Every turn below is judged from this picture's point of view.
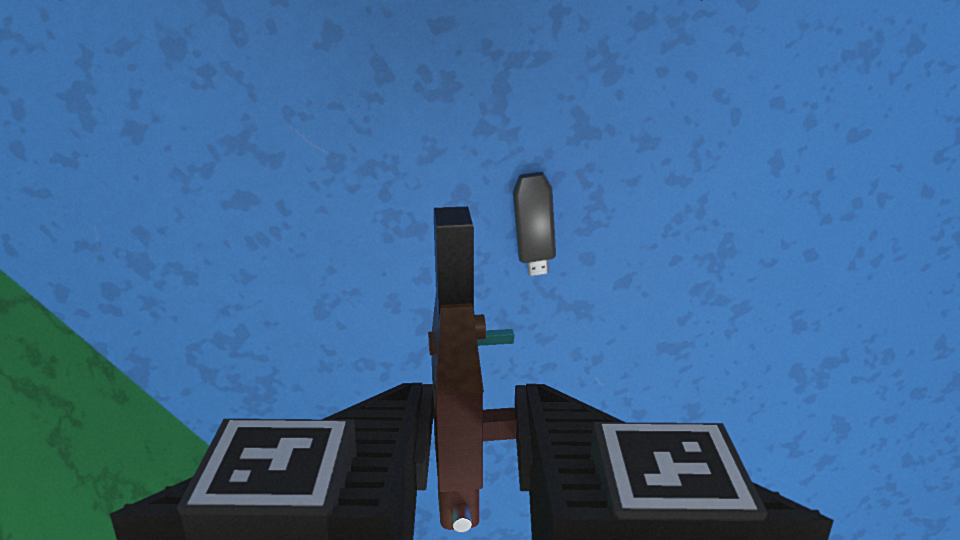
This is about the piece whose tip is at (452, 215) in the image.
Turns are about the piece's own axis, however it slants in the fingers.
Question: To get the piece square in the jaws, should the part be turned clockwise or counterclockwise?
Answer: Clockwise

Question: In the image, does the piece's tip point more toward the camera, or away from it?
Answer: Toward
